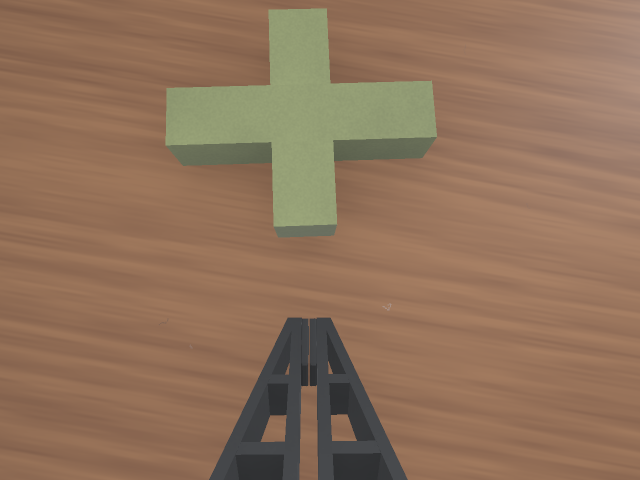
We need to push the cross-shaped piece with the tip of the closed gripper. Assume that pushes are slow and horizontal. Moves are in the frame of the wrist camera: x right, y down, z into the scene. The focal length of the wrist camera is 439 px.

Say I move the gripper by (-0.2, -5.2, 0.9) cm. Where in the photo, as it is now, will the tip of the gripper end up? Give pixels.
(302, 141)

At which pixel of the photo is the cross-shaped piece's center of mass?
(302, 125)

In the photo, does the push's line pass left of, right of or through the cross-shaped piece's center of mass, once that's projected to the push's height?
Through it

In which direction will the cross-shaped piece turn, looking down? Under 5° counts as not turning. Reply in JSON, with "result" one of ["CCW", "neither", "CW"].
{"result": "neither"}
